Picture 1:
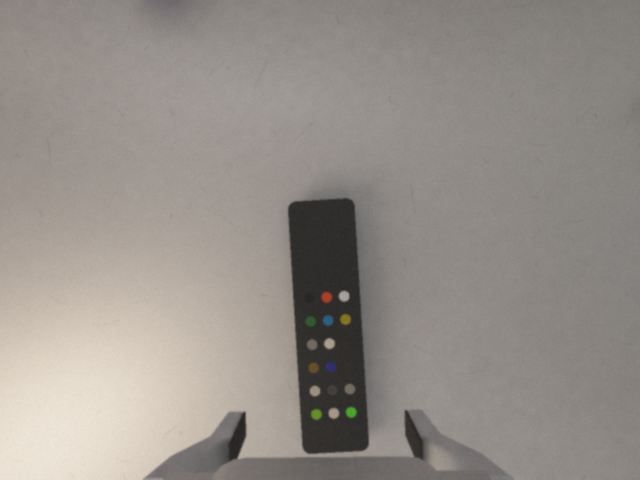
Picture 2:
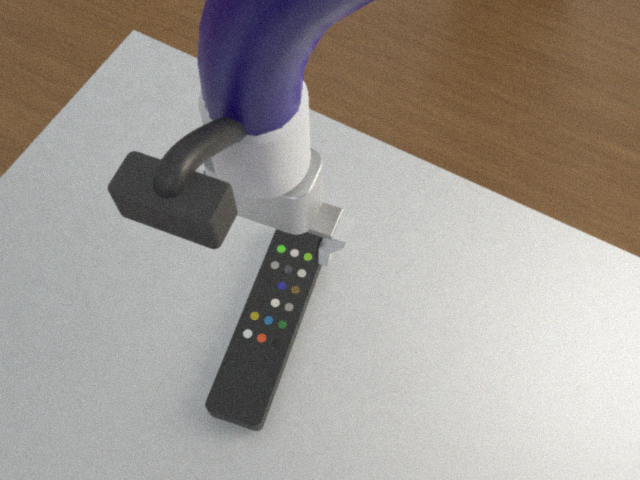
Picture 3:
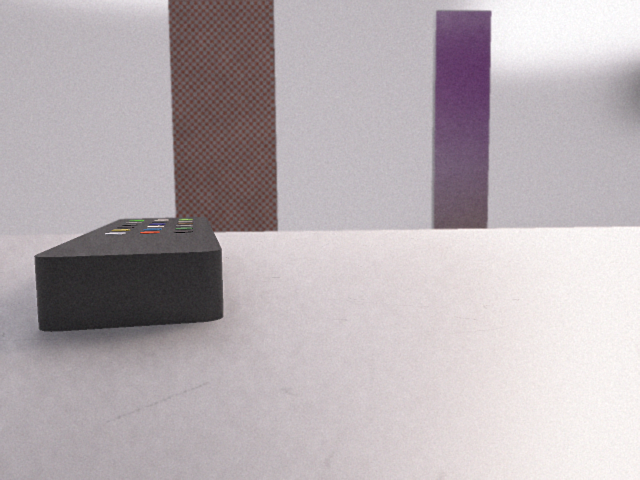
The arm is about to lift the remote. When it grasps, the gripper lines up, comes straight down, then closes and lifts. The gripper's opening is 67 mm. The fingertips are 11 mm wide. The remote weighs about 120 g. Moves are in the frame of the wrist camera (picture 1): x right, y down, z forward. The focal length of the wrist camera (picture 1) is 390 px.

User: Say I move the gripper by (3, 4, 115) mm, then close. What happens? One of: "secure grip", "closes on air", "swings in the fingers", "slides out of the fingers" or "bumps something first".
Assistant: secure grip
